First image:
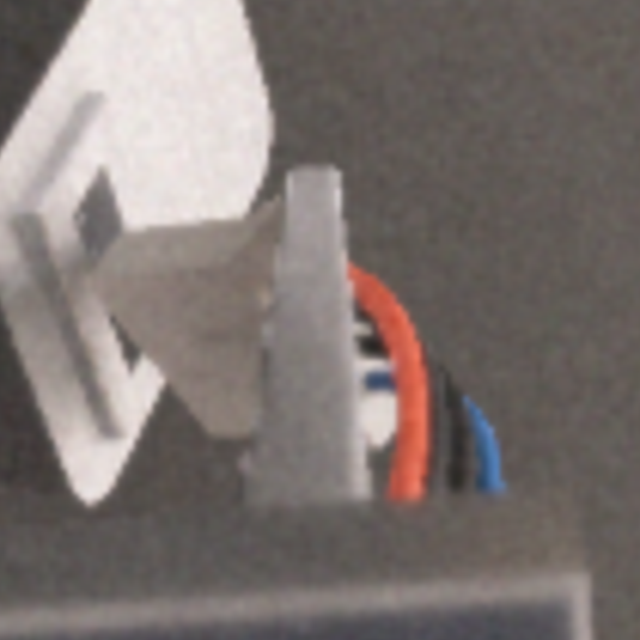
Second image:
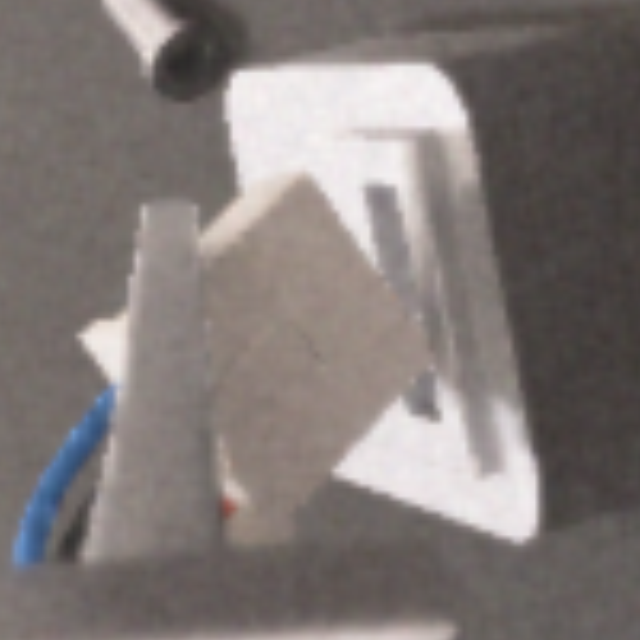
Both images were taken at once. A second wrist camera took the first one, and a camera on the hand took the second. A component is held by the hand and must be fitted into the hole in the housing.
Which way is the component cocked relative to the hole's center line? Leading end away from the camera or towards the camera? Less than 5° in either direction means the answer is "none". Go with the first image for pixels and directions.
away
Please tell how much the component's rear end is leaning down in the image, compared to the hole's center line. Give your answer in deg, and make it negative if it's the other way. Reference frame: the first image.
-6
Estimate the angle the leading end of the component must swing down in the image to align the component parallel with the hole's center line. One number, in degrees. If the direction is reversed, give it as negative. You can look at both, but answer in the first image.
-6
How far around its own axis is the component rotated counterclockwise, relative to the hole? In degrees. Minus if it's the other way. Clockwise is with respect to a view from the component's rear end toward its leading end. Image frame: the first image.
0
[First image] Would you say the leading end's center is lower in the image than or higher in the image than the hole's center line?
lower
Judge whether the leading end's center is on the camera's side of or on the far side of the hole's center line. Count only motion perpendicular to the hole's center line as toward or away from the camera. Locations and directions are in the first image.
far side
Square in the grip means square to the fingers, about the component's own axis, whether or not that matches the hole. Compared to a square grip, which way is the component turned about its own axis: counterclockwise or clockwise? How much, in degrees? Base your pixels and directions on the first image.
counterclockwise, 22°
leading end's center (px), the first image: (168, 334)
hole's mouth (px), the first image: (117, 271)
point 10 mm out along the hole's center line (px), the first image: (221, 281)
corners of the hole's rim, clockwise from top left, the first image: (103, 159), (158, 322), (130, 378), (72, 215)
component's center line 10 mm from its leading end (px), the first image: (240, 330)
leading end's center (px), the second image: (350, 265)
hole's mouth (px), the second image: (401, 302)
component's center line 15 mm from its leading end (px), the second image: (235, 385)
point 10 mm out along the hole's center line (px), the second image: (291, 330)
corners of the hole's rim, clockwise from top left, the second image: (361, 182), (396, 185), (443, 424), (406, 414)
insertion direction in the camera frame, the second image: [0.94, -0.23, 0.25]
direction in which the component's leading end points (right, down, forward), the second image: [0.67, -0.63, 0.40]
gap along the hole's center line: 4.9 mm
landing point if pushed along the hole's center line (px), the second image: (405, 251)
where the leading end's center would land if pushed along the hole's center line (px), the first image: (118, 328)
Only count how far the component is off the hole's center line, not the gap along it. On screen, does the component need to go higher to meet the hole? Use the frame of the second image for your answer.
No
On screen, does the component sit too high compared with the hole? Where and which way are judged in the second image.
Yes
